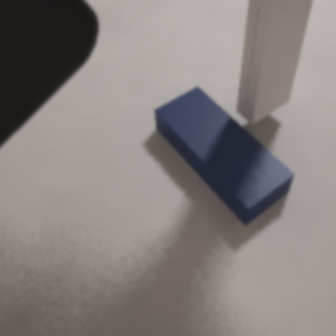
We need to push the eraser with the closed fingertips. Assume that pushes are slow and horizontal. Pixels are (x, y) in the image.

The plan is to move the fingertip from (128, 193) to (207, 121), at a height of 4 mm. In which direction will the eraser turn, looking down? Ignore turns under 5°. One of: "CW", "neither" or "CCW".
CW
